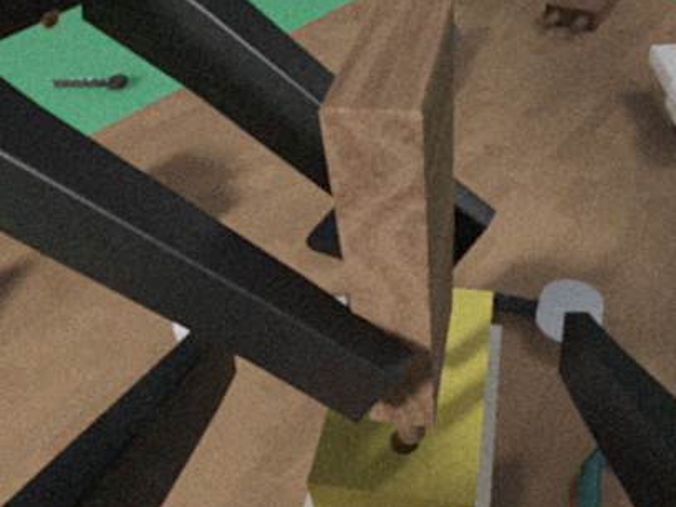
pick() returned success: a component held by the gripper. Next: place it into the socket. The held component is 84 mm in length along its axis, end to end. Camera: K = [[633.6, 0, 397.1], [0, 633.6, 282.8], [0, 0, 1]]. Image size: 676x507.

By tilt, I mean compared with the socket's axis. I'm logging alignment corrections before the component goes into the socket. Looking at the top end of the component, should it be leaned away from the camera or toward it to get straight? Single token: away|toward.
away

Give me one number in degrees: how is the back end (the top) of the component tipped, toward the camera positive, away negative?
+2°

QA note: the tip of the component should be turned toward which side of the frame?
Left

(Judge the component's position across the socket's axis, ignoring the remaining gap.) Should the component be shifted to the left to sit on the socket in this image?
Yes

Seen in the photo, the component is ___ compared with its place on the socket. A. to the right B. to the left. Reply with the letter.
A

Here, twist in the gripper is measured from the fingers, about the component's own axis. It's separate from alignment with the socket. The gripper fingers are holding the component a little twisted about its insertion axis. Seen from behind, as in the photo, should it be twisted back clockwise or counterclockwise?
Clockwise

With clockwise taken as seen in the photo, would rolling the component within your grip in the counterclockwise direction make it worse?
Yes

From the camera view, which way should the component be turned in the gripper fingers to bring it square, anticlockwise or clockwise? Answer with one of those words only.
clockwise
